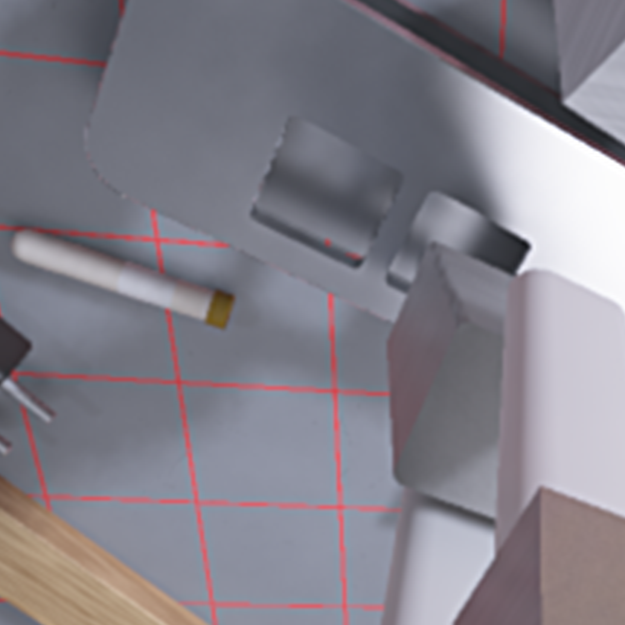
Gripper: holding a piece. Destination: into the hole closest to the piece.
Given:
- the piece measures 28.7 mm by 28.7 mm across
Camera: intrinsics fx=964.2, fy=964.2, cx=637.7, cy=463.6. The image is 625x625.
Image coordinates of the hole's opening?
(458, 263)

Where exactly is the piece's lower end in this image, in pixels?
(463, 318)

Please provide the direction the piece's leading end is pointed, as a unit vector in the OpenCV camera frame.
[-0.25, -0.35, 0.90]

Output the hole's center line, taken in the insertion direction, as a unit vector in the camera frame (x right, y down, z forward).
[-0.11, -0.57, 0.81]

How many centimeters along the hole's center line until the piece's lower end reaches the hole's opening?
2.36 cm

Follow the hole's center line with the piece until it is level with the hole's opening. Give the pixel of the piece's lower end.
(466, 278)

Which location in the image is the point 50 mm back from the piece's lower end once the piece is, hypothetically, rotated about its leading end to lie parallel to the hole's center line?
(454, 430)

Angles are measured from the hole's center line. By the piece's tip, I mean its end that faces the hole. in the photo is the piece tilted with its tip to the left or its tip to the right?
left

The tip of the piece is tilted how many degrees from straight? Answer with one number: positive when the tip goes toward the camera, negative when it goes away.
-14.8°

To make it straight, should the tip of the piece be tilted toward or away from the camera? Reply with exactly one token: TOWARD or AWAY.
TOWARD

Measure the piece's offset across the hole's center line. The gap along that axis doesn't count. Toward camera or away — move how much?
3.8 mm toward the camera.

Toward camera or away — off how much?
3.8 mm away from the camera.
